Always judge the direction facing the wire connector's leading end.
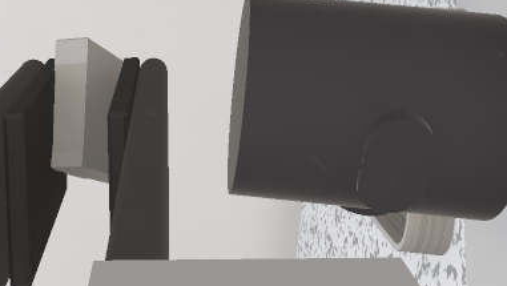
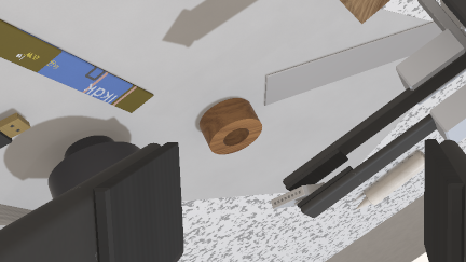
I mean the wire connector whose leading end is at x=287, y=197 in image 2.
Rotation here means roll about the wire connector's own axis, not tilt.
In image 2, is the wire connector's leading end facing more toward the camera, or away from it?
Toward

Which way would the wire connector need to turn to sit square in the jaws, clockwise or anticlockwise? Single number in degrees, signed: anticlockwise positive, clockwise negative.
18
